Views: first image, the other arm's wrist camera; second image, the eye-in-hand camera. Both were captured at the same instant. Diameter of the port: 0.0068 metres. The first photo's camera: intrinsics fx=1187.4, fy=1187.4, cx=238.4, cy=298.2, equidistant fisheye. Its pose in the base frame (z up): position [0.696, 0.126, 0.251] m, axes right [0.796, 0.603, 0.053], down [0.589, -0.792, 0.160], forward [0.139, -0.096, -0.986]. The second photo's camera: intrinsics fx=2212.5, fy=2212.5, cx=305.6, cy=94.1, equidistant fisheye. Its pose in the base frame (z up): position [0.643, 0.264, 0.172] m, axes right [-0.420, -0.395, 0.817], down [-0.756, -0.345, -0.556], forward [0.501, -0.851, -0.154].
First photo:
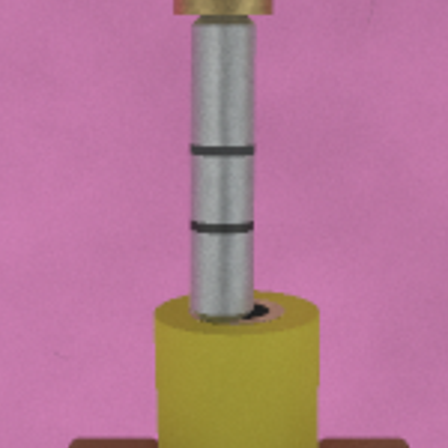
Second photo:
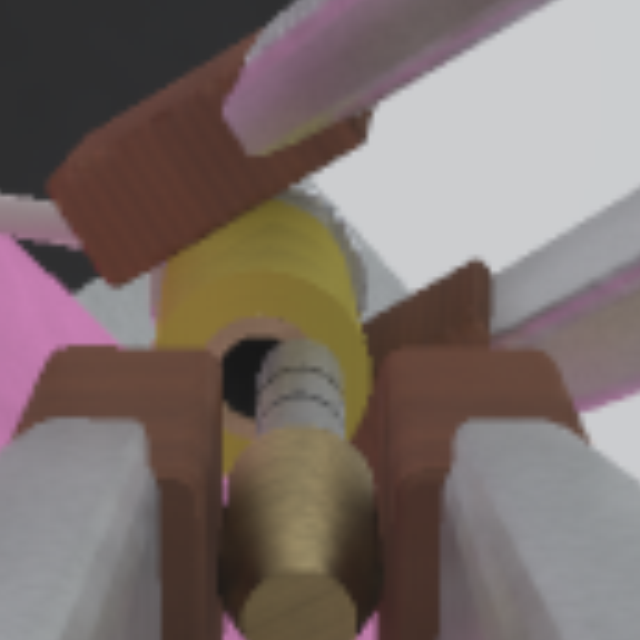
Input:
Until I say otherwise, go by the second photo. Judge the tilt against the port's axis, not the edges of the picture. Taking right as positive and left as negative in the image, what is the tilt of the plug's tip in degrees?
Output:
2°

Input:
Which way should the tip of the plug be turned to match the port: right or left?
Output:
Left

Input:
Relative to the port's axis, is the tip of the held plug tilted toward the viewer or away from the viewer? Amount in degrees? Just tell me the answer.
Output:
0 degrees
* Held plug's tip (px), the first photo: (221, 316)
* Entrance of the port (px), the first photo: (236, 311)
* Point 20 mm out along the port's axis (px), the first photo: (234, 116)
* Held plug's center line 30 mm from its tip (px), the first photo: (223, 14)
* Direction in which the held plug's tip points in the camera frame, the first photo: [-0.01, 0.97, 0.24]
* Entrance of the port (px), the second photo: (260, 378)
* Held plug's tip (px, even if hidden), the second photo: (300, 376)
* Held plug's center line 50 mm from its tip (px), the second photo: (299, 608)
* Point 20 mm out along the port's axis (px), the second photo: (264, 453)
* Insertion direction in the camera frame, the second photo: [-0.03, -0.14, 0.99]
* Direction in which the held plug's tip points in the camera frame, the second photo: [0.00, -0.13, 0.99]
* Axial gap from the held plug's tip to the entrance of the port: 0.2 mm
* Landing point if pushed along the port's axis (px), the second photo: (300, 375)
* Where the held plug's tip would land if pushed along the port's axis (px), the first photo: (221, 318)
